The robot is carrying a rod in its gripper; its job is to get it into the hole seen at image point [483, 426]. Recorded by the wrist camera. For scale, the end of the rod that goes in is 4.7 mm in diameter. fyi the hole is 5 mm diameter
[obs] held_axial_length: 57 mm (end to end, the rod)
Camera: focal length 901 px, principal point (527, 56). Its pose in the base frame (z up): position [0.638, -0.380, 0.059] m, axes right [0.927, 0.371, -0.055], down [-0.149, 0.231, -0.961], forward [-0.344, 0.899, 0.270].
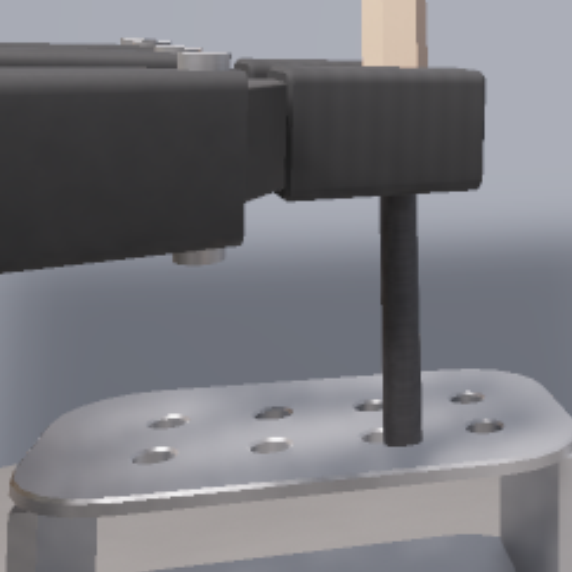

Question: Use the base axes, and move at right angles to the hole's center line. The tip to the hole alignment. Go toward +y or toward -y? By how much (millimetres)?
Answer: +y, 16.2 mm

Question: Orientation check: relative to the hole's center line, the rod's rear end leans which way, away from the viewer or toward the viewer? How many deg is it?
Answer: away, 7°

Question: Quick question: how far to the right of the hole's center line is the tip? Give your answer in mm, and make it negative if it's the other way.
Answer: -10.3

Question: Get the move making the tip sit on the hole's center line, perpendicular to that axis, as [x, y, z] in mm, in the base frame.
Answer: [3.4, 16.2, 2.4]

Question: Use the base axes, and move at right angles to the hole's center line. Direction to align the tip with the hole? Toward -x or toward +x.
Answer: +x

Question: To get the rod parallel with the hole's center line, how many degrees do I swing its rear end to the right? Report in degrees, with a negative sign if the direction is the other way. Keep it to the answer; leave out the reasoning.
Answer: 2

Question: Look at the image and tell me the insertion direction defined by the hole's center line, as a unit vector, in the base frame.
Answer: [-0.13, 0.17, -0.98]

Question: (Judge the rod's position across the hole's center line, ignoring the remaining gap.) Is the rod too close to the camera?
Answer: Yes.

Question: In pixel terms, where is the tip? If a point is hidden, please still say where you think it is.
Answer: (403, 441)

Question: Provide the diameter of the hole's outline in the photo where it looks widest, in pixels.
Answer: 36 px

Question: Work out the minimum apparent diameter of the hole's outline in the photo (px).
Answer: 12 px

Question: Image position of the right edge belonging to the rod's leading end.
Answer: (422, 440)

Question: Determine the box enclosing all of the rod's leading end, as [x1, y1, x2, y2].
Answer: [383, 437, 422, 446]

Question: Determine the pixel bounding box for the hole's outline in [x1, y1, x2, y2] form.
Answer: [465, 419, 501, 432]

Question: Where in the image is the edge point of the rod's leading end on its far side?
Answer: (404, 437)

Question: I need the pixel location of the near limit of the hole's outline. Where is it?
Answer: (484, 432)

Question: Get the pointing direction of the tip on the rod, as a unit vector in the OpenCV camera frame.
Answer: [0.05, 0.98, -0.18]

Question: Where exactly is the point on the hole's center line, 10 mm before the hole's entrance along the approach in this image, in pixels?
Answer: (483, 351)

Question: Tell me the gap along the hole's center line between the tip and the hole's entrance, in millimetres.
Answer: 2.9 mm

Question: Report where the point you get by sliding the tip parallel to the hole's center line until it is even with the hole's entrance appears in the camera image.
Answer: (402, 466)
